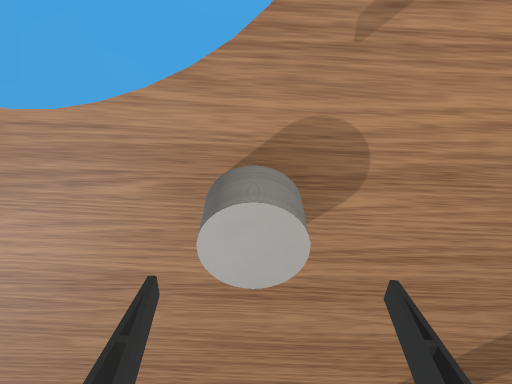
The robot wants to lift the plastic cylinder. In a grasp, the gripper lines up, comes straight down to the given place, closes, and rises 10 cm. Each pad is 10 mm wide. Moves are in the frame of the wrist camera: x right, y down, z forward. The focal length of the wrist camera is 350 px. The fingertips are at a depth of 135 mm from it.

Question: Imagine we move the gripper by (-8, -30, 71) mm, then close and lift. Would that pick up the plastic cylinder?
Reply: Yes
